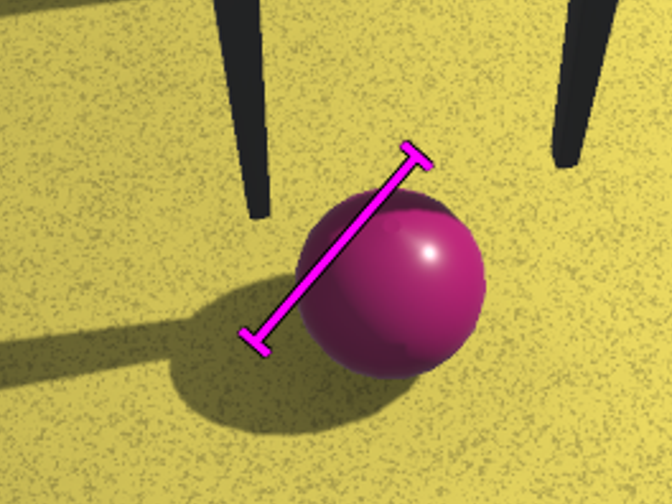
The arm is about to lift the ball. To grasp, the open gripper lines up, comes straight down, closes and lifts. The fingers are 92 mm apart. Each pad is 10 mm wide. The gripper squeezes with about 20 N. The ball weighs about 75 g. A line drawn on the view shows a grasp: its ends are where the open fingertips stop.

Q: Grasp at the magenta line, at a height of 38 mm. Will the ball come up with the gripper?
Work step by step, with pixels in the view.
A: Open fingertips: (254, 342) and (416, 155)
Way in: clear.
The fingers overlap it by 20 mm from their tips.
They meet a corner or a slope.
That's too steep for friction to hold.
Answer: No
